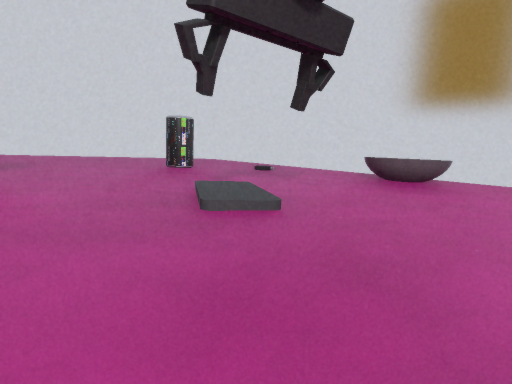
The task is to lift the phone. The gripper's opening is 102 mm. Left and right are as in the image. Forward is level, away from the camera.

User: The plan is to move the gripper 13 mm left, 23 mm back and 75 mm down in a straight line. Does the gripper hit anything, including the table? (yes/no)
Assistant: no
